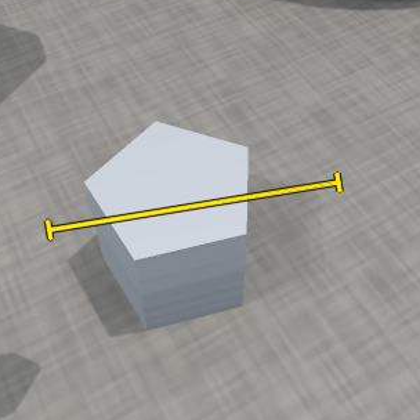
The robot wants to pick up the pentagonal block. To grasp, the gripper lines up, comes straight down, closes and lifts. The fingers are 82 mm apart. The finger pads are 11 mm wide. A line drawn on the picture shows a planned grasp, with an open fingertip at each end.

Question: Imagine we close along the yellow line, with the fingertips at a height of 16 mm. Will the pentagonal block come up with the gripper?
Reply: Yes.
